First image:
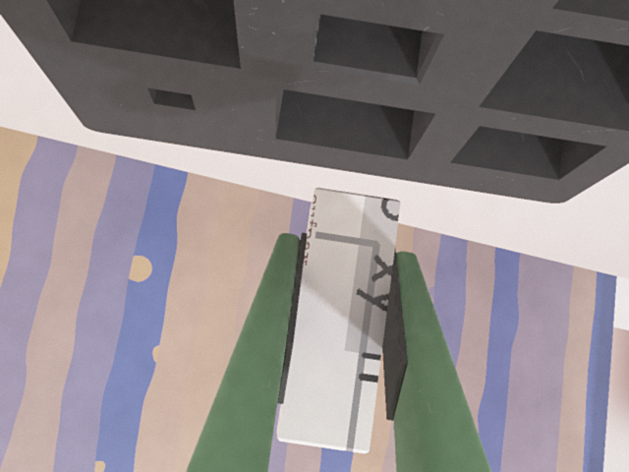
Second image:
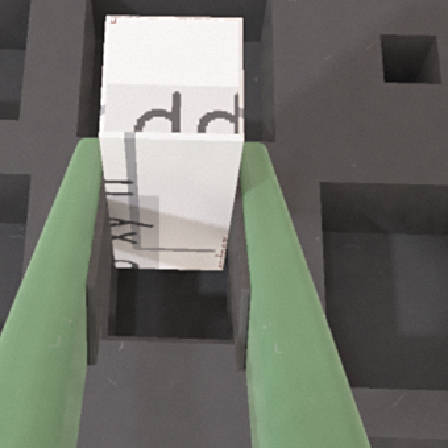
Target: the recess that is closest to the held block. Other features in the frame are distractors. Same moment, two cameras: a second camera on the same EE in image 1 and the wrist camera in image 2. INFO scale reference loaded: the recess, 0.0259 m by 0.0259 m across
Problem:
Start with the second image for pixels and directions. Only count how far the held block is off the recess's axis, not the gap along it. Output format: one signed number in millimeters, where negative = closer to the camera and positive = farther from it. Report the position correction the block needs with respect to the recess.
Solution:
2.3
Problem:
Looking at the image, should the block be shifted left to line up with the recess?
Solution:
No
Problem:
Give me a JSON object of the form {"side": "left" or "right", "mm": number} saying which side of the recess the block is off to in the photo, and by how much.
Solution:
{"side": "left", "mm": 0.7}
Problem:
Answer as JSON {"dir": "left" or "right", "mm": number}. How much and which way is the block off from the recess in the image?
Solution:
{"dir": "left", "mm": 0.7}
